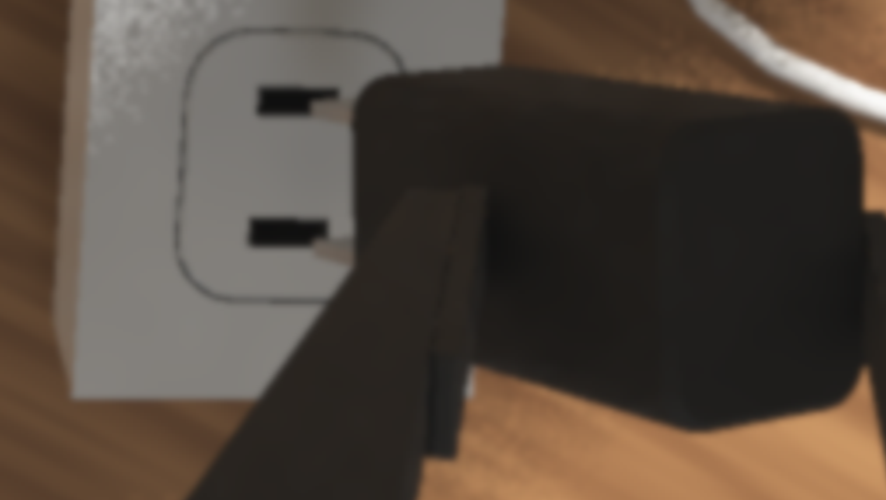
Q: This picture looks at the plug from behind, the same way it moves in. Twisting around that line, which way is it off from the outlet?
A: Counterclockwise.
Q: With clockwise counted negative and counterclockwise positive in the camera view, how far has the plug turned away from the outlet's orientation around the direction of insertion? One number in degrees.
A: +3°
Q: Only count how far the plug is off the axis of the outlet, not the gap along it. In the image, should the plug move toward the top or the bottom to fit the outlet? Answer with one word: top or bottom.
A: bottom
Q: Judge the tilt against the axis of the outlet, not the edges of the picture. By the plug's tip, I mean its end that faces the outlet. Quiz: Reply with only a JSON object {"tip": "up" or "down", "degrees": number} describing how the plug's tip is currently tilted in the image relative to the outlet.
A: {"tip": "down", "degrees": 6}
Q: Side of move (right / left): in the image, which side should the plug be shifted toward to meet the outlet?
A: Left
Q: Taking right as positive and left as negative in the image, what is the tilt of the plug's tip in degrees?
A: -20°
